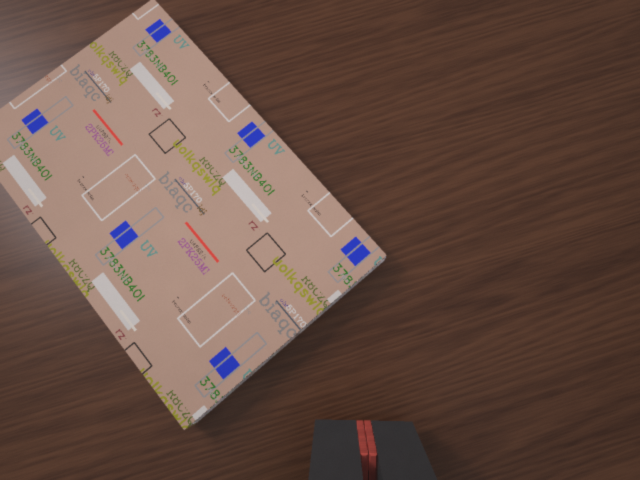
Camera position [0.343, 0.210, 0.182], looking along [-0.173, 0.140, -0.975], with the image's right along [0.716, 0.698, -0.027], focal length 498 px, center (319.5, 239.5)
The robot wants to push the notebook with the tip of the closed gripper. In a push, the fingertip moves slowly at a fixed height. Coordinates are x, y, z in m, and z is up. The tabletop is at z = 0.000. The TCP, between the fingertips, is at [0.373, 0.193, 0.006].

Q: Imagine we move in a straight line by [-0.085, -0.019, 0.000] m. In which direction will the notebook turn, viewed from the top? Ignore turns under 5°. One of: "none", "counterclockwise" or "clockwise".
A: clockwise

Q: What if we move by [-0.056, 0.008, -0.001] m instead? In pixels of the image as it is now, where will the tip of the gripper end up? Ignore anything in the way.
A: [262, 319]
